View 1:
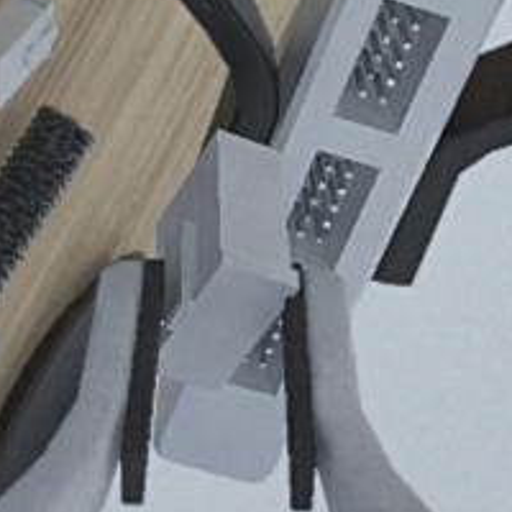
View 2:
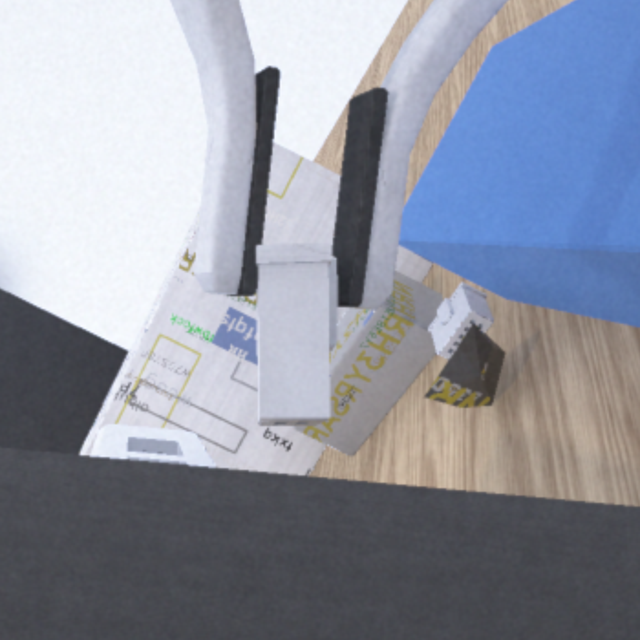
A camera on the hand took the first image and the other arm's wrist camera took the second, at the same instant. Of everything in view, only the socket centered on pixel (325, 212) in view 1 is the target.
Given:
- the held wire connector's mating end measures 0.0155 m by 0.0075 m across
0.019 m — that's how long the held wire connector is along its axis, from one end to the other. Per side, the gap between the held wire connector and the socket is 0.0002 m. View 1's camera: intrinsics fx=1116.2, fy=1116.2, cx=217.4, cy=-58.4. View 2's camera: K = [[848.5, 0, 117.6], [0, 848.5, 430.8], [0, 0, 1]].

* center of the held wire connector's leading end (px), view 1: (217, 186)
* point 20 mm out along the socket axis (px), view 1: (337, 330)
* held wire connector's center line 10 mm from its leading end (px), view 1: (218, 256)
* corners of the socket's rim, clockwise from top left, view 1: (317, 149), (381, 168), (332, 273), (271, 255)
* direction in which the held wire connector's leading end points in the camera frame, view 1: [-0.02, -0.53, 0.85]
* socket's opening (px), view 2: (158, 468)
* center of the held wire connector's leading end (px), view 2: (290, 423)
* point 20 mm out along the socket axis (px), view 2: (174, 307)
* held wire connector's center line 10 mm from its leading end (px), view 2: (290, 339)
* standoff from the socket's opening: 7.5 mm
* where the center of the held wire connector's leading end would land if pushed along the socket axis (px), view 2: (283, 486)
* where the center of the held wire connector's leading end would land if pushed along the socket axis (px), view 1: (218, 148)

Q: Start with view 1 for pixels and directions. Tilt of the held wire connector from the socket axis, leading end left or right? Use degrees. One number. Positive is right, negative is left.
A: -2

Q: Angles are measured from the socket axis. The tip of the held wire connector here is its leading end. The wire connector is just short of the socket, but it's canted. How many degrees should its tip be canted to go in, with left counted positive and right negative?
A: -2°

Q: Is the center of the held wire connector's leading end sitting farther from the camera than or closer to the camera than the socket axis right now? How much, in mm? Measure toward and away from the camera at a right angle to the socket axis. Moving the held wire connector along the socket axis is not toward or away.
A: 9.4 mm closer

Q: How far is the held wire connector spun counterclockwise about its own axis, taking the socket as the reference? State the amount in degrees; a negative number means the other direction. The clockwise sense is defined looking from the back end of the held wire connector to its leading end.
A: -8

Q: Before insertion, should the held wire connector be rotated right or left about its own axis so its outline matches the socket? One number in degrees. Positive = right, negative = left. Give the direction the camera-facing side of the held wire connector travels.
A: -8

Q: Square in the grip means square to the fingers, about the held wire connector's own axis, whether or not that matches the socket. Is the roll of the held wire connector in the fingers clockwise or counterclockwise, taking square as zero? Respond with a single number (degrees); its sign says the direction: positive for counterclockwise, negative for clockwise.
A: -25

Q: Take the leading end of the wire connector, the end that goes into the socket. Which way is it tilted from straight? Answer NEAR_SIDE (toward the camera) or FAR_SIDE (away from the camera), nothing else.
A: NEAR_SIDE

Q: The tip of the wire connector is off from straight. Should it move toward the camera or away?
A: away

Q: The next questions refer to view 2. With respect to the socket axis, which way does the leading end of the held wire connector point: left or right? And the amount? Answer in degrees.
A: 6 degrees right

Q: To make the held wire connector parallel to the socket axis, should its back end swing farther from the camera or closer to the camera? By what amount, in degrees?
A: 8 degrees closer

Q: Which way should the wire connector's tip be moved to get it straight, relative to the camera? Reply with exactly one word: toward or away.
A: away
